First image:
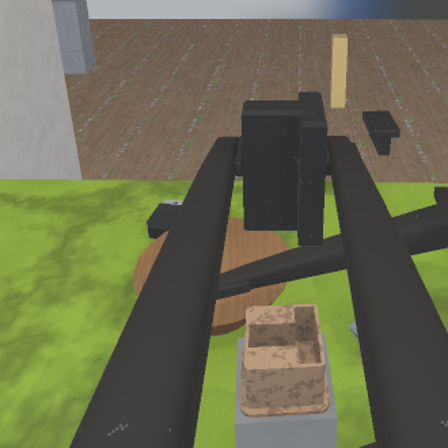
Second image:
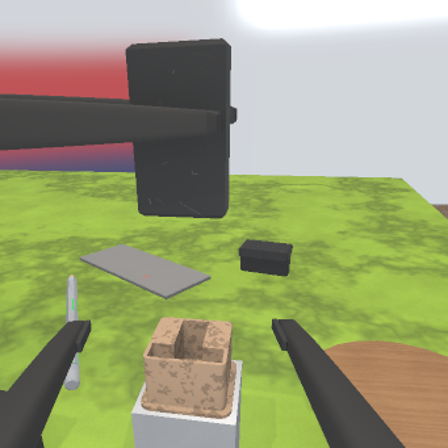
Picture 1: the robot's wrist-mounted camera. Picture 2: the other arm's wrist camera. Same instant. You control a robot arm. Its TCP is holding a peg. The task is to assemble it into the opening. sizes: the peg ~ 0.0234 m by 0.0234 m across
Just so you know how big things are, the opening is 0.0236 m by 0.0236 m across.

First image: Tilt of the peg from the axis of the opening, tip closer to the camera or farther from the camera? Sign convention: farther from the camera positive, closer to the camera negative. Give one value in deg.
0
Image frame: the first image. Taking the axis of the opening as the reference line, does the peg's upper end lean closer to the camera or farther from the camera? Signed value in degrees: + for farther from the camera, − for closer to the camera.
0
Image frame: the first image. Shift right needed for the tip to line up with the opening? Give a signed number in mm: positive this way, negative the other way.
0
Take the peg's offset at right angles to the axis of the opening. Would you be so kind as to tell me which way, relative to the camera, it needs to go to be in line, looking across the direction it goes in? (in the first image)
Toward the camera
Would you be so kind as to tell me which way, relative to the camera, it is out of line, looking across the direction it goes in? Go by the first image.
Away from the camera
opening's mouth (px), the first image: x=283, y=334
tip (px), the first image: x=282, y=224
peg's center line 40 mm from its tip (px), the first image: x=283, y=107
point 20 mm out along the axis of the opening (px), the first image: x=282, y=288
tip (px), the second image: x=190, y=206
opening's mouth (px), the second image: x=190, y=338
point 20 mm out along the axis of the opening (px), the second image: x=189, y=284
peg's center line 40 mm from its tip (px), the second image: x=186, y=48
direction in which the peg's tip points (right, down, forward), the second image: [0.03, 0.91, 0.42]
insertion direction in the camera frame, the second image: [0.03, 0.91, 0.41]
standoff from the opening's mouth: 45 mm
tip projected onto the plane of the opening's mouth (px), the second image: x=193, y=338
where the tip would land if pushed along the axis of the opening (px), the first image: x=283, y=332
